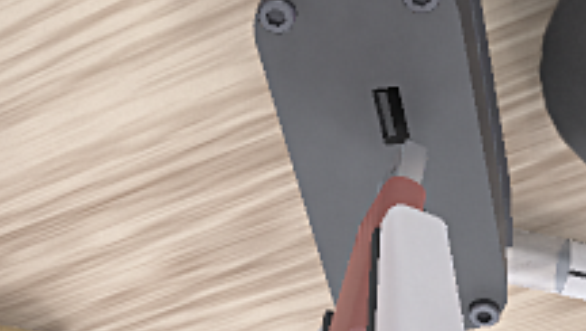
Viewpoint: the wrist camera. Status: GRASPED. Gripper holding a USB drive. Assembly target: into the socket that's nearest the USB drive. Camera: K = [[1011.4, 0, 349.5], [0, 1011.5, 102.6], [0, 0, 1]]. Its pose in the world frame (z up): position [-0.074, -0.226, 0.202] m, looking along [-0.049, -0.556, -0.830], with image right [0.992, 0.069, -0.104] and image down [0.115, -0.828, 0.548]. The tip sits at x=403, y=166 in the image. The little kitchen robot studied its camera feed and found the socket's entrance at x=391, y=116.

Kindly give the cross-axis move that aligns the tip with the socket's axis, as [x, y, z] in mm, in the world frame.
[-3.2, 5.9, 0.0]
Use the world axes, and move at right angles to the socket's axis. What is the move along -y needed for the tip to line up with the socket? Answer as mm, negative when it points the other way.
-5.9
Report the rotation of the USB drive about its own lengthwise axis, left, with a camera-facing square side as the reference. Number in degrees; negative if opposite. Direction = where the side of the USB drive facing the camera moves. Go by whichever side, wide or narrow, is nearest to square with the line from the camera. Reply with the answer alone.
-13.6
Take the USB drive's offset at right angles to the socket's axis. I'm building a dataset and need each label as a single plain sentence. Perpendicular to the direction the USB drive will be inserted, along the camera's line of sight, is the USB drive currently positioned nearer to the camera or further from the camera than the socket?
It is positioned further from the camera.
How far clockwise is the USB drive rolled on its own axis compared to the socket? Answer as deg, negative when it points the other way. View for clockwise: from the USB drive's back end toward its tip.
35.6
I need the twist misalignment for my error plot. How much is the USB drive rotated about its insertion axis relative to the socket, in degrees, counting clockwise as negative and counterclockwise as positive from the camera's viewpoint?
-35.6°
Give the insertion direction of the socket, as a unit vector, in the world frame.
[0.00, 0.00, -1.00]
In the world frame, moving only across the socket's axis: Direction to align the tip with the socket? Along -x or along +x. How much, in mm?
3.2 mm -x
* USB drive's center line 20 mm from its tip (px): x=384, y=241
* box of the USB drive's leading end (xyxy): [378, 137, 429, 194]
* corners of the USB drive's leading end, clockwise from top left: x=406, y=137, x=429, y=148, x=400, y=194, x=378, y=183
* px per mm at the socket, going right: 5.5
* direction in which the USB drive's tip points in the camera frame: [0.20, -0.55, 0.81]
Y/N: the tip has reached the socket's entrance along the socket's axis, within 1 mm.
no
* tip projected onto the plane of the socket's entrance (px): x=405, y=145
